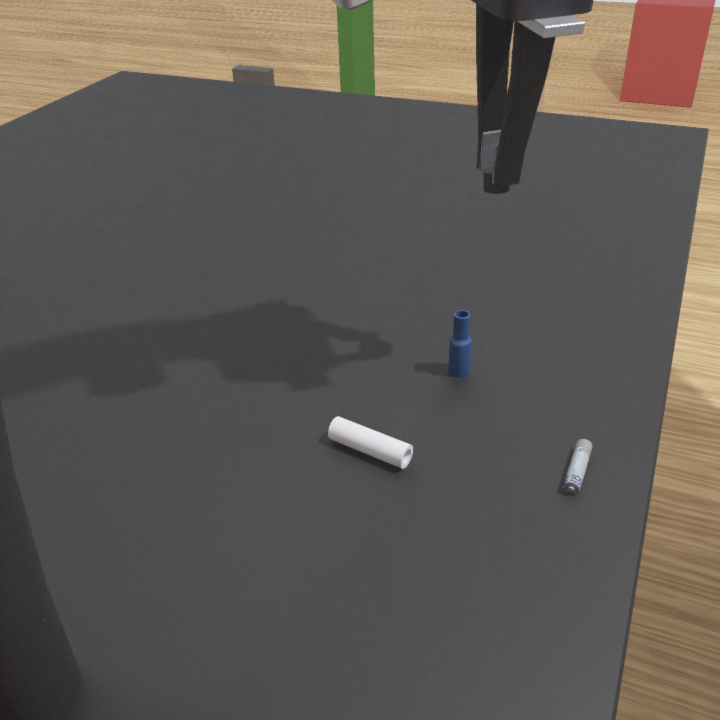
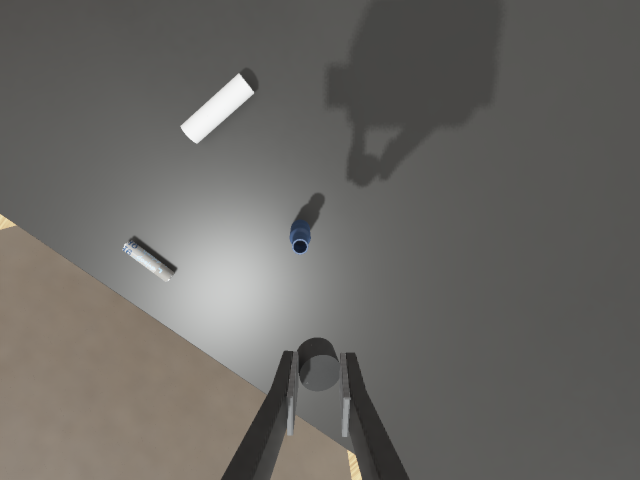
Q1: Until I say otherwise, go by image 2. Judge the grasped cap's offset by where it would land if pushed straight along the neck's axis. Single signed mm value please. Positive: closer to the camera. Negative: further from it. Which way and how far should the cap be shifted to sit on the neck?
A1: 24.9
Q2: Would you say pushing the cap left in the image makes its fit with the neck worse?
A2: No
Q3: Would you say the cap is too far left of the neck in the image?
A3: No
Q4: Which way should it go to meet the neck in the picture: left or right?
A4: Left
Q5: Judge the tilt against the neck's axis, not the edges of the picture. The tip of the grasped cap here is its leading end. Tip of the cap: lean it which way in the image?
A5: Right
